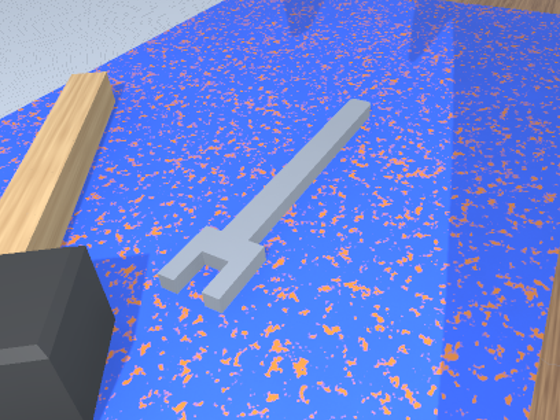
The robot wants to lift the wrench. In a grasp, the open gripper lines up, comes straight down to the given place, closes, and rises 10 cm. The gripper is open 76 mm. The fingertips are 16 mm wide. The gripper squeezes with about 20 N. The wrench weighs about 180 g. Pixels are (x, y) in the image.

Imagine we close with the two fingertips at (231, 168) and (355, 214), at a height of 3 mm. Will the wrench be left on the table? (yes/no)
no
